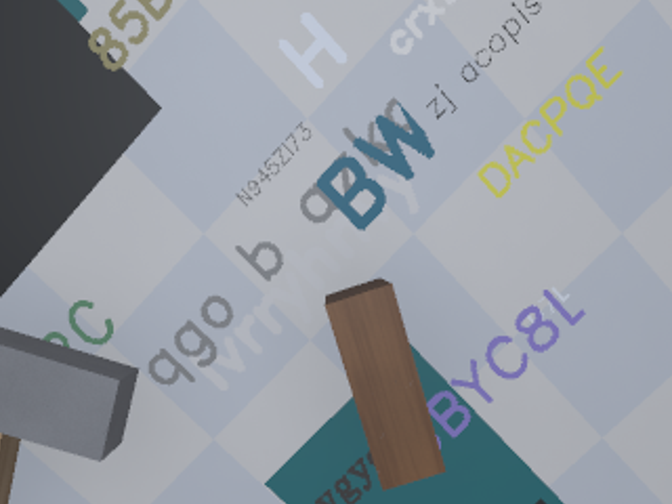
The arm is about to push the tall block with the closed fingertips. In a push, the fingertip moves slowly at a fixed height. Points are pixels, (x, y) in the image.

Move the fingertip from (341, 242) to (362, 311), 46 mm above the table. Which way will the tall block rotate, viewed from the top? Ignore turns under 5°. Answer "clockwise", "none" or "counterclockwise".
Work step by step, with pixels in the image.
In the image, it goes mostly down.
The center of mass is at (381, 376). Projected to the push's height, it's at (383, 382).
The push's line passes through the center of mass.
Pushing down, through the center of mass, slides it with almost no turn.
Answer: none
